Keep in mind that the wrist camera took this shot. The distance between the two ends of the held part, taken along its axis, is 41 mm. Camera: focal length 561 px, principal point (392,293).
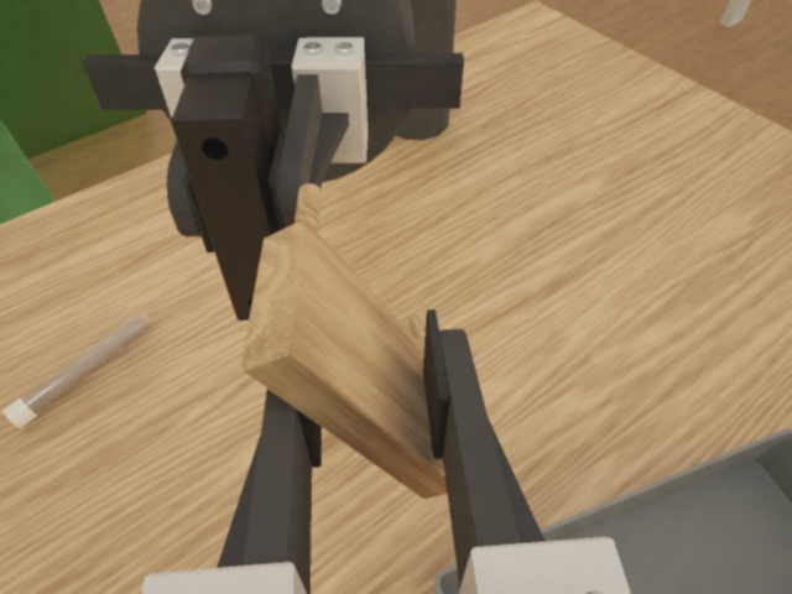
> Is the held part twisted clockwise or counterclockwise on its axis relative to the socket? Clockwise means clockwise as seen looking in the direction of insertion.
Counterclockwise
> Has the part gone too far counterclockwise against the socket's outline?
Yes
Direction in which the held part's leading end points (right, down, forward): [-0.03, -0.75, 0.66]
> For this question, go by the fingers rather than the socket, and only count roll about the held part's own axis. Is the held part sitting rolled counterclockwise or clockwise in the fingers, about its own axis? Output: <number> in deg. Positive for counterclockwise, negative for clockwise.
29
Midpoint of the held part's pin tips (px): (370,260)
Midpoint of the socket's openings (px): (239,237)
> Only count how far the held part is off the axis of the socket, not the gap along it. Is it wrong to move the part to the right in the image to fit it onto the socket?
Yes
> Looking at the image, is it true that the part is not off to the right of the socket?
No
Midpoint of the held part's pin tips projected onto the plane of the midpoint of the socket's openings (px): (369,244)
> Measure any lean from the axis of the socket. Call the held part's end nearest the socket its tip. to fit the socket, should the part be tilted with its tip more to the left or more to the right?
left
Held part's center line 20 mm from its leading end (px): (370,337)
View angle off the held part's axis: 45 degrees
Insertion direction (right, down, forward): [-0.06, -0.74, 0.67]
